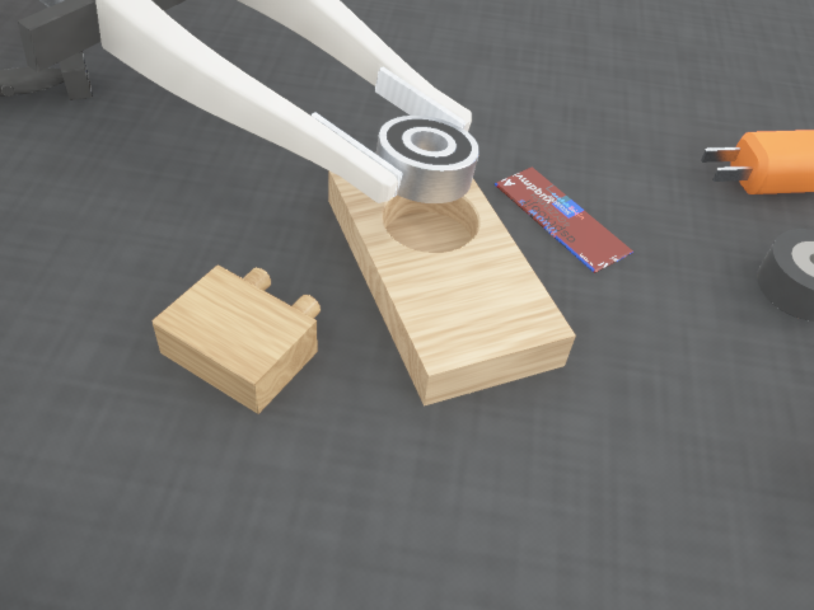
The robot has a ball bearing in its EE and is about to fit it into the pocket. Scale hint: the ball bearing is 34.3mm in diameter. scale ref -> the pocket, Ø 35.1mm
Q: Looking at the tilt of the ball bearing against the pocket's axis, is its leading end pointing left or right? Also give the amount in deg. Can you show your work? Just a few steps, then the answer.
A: Leading end at [422, 174]
10 mm back along its center line: [427, 149]
If it were straight, that would be at [425, 151]
The difference has a component of 2.3 px right
At about 2.97 px/mm, that's 2.3 / 2.97 = 0.8 mm
Its rear end leans asin(0.8 / 10) = 5° that way, so its leading end points left
So: 5° left
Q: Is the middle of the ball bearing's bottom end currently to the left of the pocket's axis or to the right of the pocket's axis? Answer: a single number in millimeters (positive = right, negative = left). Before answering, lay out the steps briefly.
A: Leading end at [422, 174], pocket at [430, 217]
Gap along the axis ≈ 20.0 mm
Pushed straight in, it lands at [417, 217]
Its miss has a component of 12.9 px left
Scale that way ≈ 2.74 px/mm
Offset = 12.9 / 2.74 = 4.7 mm
So: -4.7
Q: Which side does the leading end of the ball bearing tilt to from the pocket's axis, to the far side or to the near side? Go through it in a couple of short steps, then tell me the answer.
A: If it were straight, the ball bearing would be seen about 51° from end-on
It's seen about 58° from end-on
Its rear end leans 58 - 51 = 7° to the far side, so its leading end points to the near side
So: Near side
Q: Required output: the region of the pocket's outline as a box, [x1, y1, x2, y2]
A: [383, 186, 478, 251]
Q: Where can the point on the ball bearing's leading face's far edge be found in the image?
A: [425, 149]
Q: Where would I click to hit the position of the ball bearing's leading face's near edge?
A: [419, 202]
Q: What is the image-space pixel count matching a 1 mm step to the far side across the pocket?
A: 1.9
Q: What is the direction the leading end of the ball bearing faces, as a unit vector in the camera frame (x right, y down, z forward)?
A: [-0.16, 0.73, 0.66]
